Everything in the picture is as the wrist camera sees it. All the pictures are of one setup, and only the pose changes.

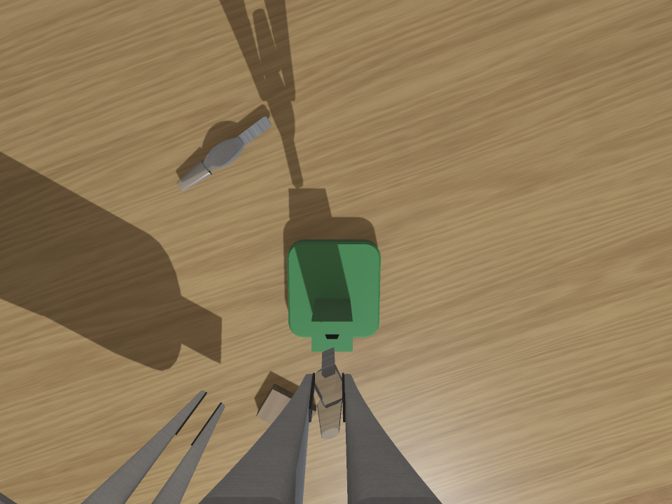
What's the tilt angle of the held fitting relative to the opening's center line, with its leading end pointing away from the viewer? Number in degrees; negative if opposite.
0.1

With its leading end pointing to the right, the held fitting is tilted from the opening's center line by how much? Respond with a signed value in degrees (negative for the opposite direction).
-1.4

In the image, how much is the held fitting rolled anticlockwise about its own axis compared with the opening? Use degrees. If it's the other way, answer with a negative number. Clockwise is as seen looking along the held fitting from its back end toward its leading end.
24.2

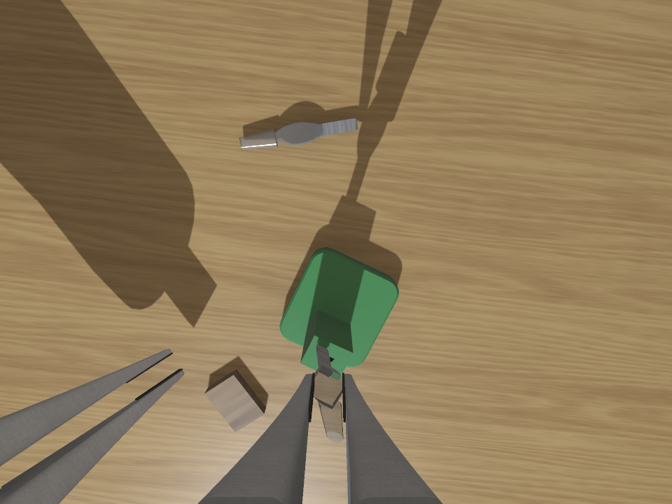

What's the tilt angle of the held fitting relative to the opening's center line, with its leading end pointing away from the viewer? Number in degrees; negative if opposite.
-2.2

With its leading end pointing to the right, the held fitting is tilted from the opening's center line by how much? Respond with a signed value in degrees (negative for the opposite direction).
-6.2

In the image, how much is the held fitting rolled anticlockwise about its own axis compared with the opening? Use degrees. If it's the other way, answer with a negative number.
-5.8

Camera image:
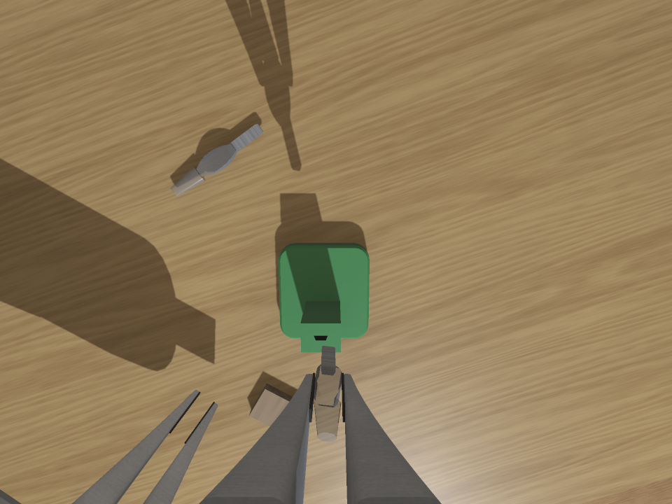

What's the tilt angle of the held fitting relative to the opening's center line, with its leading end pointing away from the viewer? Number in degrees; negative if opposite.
-2.5

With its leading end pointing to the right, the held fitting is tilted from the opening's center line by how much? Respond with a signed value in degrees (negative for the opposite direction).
-0.8

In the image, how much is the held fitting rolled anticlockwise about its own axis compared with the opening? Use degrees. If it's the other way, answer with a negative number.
-7.7

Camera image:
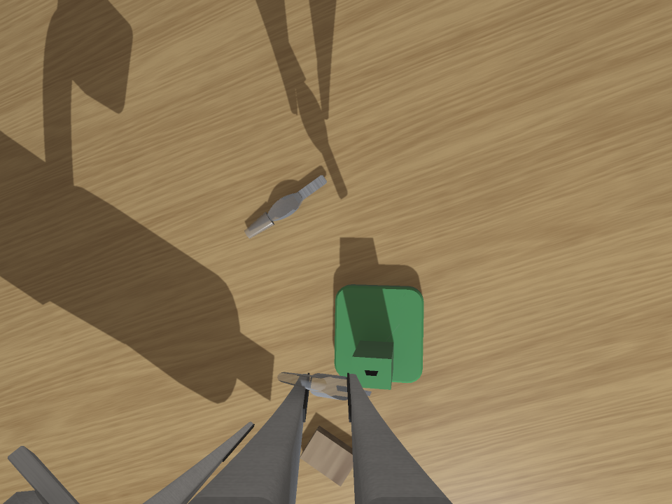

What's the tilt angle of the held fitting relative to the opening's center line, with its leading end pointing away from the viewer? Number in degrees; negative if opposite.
17.1

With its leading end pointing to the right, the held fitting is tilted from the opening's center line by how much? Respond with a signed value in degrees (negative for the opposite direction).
25.9

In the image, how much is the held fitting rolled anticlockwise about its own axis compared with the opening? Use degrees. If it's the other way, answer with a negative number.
0.0
